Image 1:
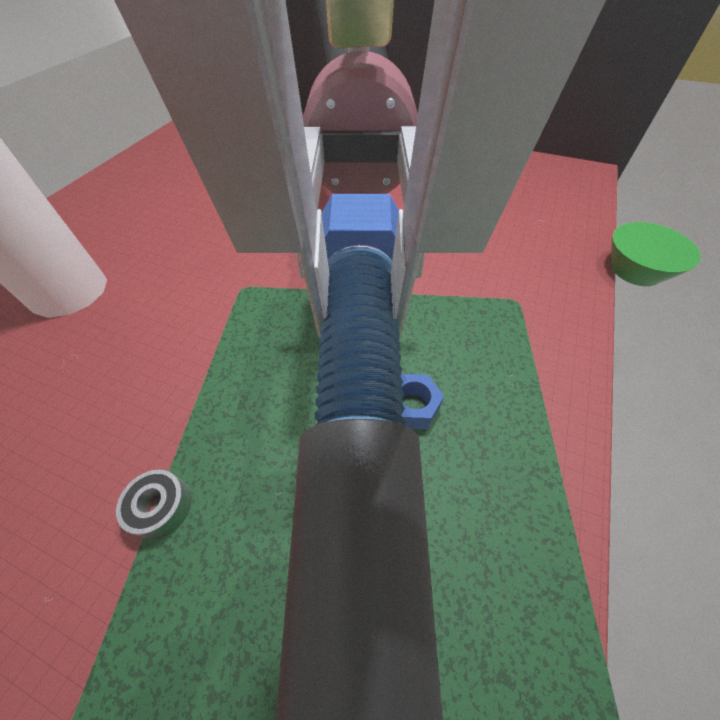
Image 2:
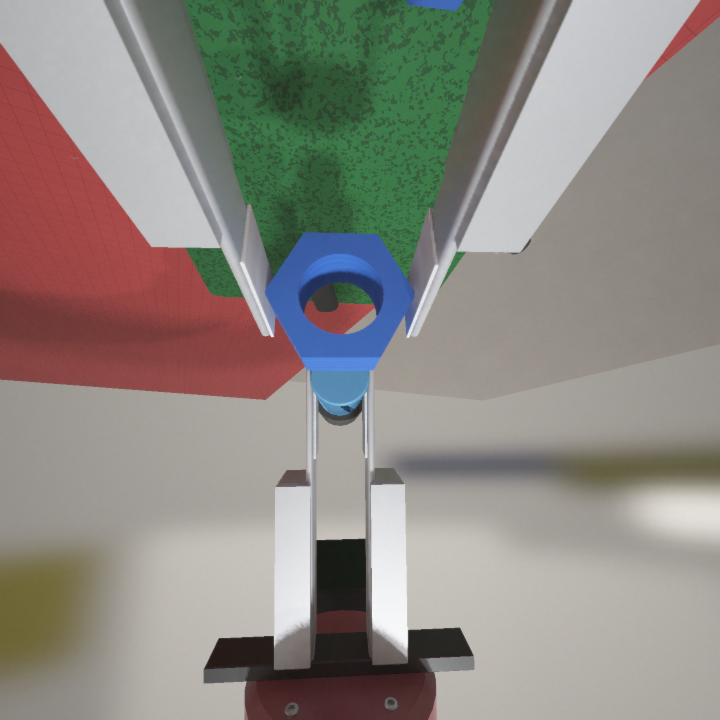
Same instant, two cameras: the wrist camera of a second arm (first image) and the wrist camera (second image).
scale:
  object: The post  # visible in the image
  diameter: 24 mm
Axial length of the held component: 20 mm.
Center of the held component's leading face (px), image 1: (360, 268)
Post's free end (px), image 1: (359, 271)
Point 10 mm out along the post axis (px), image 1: (359, 249)
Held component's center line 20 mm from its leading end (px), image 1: (361, 234)
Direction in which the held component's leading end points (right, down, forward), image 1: [-0.01, 0.87, -0.50]
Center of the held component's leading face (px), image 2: (340, 315)
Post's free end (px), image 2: (339, 375)
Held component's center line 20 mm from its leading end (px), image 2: (341, 293)
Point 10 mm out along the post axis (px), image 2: (339, 370)
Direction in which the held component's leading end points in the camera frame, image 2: [-0.06, 0.21, 0.98]
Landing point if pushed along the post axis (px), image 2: (340, 331)
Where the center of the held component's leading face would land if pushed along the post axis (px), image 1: (360, 304)
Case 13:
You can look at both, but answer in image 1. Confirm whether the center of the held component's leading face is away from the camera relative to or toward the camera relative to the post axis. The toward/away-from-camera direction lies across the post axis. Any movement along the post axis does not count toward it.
Away
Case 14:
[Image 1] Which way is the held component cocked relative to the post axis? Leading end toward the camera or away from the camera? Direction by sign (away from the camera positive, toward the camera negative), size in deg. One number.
0
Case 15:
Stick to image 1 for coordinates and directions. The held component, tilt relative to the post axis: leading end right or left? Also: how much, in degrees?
Left, 1°
